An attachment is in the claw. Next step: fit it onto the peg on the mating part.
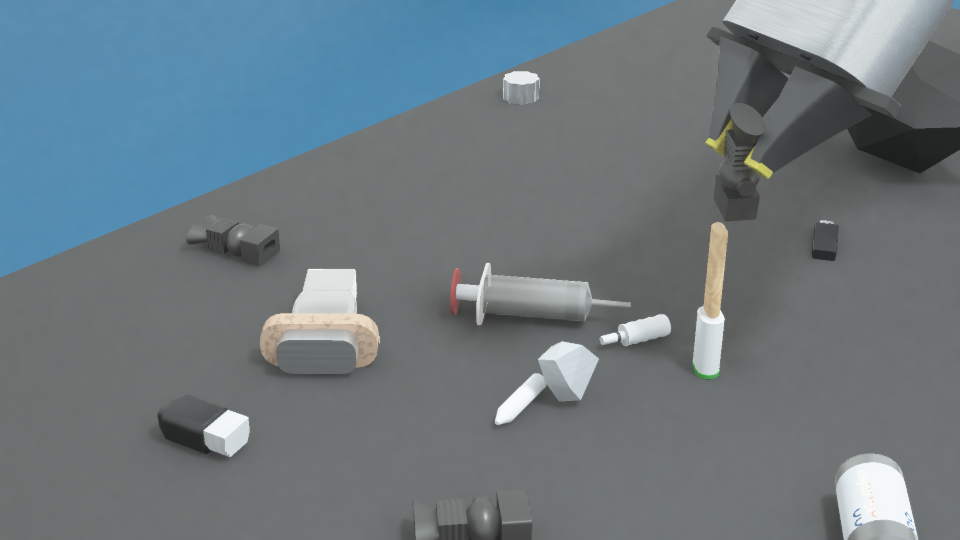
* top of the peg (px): [720, 226]
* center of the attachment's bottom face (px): [734, 208]
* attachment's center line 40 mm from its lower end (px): [745, 133]
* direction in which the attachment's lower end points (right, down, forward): [0.00, 0.80, 0.60]
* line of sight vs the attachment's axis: 57°
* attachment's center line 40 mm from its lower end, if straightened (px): [743, 128]
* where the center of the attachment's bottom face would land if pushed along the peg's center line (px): [732, 229]
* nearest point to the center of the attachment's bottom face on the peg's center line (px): [722, 205]
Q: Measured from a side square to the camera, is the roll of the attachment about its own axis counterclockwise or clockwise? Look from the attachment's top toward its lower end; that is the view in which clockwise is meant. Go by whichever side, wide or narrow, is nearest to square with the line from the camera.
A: counterclockwise
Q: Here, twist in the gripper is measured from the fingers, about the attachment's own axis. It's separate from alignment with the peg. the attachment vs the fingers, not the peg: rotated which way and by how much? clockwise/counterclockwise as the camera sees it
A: clockwise, 22°
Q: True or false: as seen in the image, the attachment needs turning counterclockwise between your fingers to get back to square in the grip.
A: True
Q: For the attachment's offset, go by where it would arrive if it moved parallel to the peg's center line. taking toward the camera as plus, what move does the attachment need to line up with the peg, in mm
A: -1.7 mm
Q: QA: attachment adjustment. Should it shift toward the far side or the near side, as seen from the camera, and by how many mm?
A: Far side, 1.7 mm
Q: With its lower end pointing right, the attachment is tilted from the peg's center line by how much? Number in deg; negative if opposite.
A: -2
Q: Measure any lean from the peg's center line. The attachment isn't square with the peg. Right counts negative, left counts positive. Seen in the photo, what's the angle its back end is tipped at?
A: -2°
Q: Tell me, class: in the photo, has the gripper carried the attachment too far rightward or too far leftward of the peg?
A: It has carried it too far rightward.
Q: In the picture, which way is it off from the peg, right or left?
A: right
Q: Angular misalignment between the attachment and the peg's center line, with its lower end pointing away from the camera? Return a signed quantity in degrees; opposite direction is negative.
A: 6
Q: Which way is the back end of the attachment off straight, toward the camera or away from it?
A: Toward the camera, by 6°.
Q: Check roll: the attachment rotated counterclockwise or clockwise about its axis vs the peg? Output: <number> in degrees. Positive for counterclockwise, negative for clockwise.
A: 2
